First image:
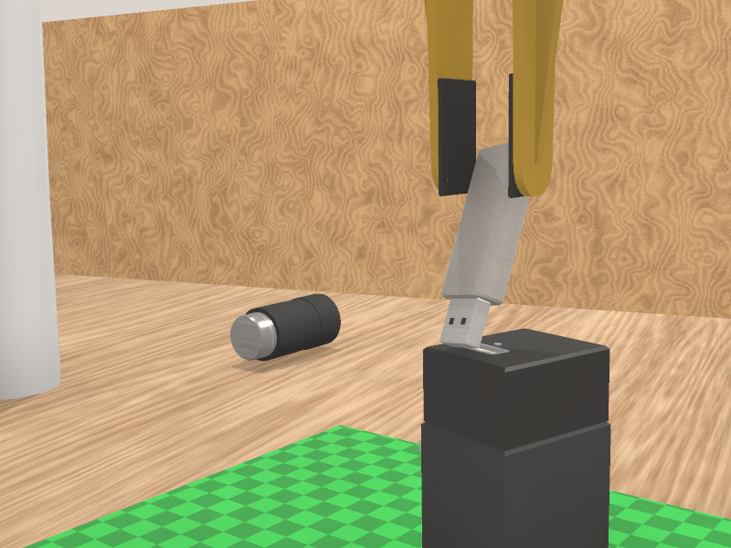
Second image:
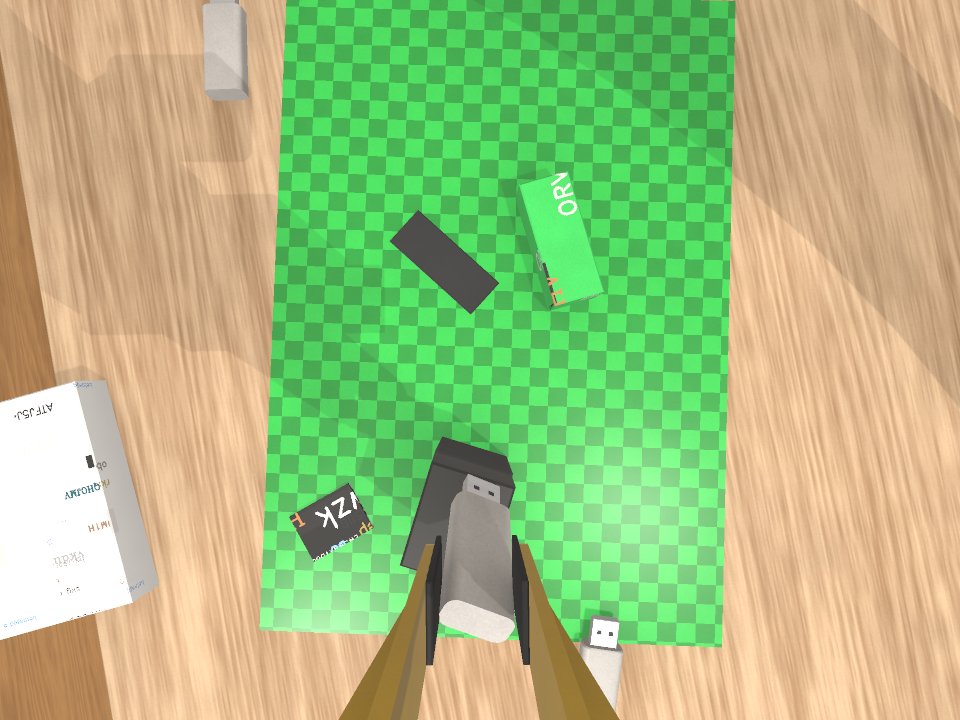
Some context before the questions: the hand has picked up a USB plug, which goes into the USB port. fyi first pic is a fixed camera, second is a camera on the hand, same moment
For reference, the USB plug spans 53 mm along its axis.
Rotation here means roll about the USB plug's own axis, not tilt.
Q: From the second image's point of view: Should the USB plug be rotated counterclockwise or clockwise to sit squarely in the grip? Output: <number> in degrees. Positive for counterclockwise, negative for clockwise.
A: 25
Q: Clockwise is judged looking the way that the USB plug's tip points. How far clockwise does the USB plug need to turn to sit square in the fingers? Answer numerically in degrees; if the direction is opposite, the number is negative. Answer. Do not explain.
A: -25
